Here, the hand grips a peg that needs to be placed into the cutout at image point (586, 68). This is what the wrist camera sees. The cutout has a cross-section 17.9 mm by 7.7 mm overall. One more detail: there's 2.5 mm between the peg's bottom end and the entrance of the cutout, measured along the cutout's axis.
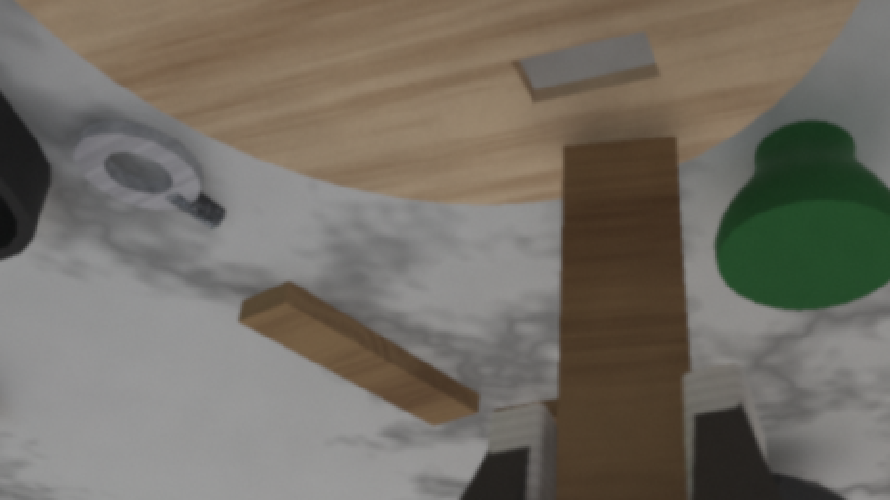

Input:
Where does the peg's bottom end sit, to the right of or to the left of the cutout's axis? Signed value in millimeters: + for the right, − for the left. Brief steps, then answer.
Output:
Tip at (621, 156), cutout at (586, 68)
Gap along the axis ≈ 2.5 mm
Pushed straight in, it lands at (621, 142)
Its miss has a component of 38.0 px to the right
Scale that way ≈ 7.38 px/mm
Offset = 38.0 / 7.38 = 5.1 mm
Final answer: +5.1
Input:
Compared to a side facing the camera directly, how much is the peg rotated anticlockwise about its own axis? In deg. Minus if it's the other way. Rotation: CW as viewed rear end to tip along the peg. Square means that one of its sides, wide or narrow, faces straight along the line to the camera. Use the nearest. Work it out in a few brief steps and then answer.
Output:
Across its tip, its midline runs from (566, 161) to (677, 151)
Square to the camera, that would run from (565, 157) to (677, 155)
So it's rolled about 5° anticlockwise
Final answer: +5
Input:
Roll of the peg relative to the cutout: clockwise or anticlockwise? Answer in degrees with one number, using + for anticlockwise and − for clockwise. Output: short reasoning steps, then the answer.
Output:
Across its tip, its midline runs from (566, 161) to (677, 151)
Matched to the cutout, that would run from (569, 169) to (675, 142)
So it's rolled about 12° clockwise
Final answer: -12
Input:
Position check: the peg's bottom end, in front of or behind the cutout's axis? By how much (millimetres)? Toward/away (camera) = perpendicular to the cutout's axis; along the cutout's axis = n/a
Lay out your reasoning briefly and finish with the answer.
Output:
Tip at (621, 156), cutout at (586, 68)
Gap along the axis ≈ 2.5 mm
Pushed straight in, it lands at (621, 142)
Its miss has a component of 72.1 px away from the viewer
Scale that way ≈ 5.3 px/mm
Offset = 72.1 / 5.3 = 13.6 mm
Final answer: Behind, 13.6 mm
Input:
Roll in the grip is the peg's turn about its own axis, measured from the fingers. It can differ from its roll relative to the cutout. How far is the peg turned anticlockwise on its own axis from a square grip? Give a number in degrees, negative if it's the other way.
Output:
-11
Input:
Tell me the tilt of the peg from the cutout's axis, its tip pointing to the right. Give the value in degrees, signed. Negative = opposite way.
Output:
-2
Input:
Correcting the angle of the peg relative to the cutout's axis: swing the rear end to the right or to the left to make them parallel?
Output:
Left
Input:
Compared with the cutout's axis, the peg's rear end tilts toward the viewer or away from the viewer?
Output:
Toward
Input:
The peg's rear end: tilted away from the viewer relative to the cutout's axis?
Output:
No
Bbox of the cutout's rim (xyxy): [511, 30, 661, 103]
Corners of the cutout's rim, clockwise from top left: (511, 61), (644, 30), (661, 76), (533, 103)
